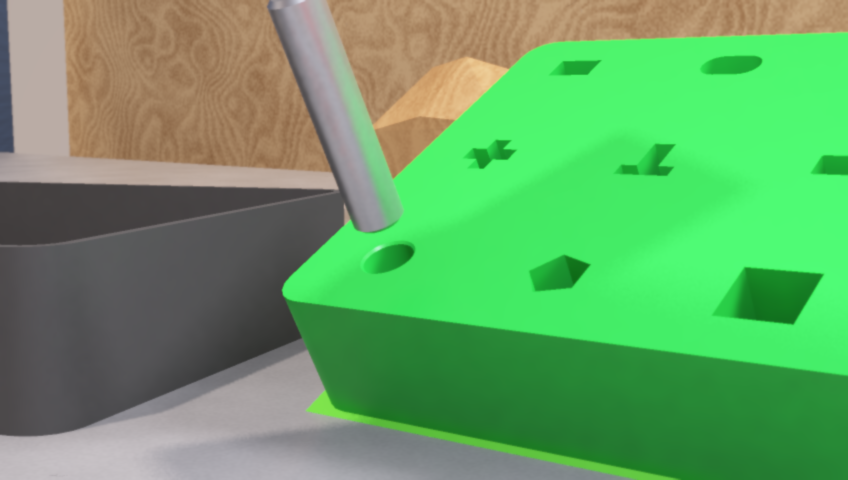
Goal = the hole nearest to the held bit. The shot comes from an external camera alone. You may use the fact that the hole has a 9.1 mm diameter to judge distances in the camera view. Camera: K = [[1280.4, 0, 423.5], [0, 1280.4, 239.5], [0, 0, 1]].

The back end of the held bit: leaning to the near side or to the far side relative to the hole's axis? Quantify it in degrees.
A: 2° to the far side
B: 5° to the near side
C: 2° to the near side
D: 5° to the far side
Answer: A
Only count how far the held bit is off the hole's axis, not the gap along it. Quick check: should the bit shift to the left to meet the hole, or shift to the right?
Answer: It should shift to the left.
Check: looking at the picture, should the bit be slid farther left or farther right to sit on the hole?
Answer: Farther left
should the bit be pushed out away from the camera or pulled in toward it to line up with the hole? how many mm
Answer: pushed out away from the camera, 5.2 mm
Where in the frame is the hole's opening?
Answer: (387, 257)
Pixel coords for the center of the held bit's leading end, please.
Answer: (380, 222)
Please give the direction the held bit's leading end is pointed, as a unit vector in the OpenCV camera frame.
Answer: [0.31, 0.84, 0.44]
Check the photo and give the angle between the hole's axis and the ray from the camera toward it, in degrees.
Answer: 62°
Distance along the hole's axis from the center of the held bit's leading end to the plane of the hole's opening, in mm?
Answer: 9.4 mm
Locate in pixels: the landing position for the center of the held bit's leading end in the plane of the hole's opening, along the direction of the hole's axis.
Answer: (398, 268)
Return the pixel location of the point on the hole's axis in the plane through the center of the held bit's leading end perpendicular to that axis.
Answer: (370, 211)
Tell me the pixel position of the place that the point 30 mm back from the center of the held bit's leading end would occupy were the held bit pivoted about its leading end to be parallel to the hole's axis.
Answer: (317, 59)
